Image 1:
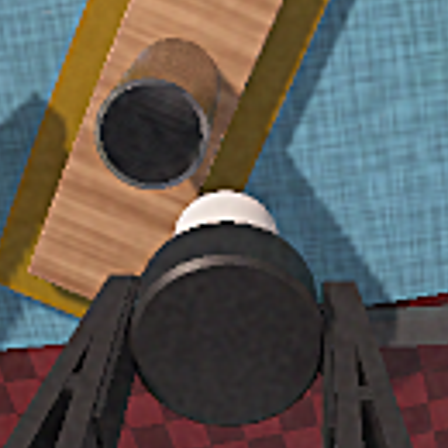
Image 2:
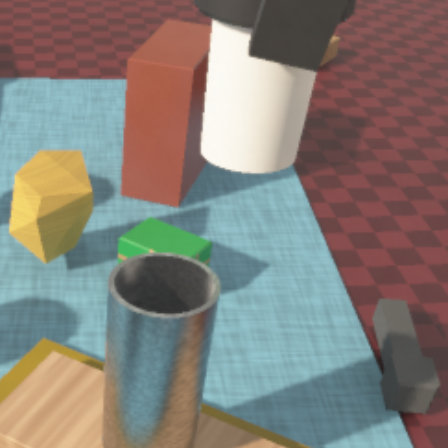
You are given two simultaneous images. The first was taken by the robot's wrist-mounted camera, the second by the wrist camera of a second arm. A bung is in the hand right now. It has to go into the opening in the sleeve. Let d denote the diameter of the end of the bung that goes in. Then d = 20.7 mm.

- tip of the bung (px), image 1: (226, 240)
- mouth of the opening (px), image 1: (151, 134)
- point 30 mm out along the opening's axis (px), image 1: (130, 180)
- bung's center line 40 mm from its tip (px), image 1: (227, 341)
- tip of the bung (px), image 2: (247, 152)
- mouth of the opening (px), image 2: (164, 283)
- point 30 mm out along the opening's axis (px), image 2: (178, 150)
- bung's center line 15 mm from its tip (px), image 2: (260, 77)
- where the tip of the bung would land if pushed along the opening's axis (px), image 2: (231, 248)
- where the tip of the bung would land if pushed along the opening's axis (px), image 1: (230, 199)

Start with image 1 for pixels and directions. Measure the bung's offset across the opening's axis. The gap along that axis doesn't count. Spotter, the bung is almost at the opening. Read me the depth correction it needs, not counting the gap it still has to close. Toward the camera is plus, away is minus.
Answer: +9 mm

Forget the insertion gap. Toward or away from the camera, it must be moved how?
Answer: Toward the camera

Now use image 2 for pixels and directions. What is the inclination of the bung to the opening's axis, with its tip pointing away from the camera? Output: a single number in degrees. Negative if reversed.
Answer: -2

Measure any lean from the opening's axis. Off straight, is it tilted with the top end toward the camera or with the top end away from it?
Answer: Top away
